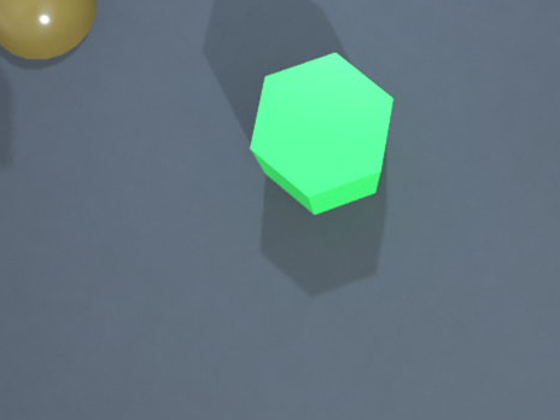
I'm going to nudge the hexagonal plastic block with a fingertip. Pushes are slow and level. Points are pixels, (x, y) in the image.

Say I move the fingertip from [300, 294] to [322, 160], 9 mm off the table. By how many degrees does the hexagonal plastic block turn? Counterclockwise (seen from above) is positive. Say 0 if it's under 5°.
0
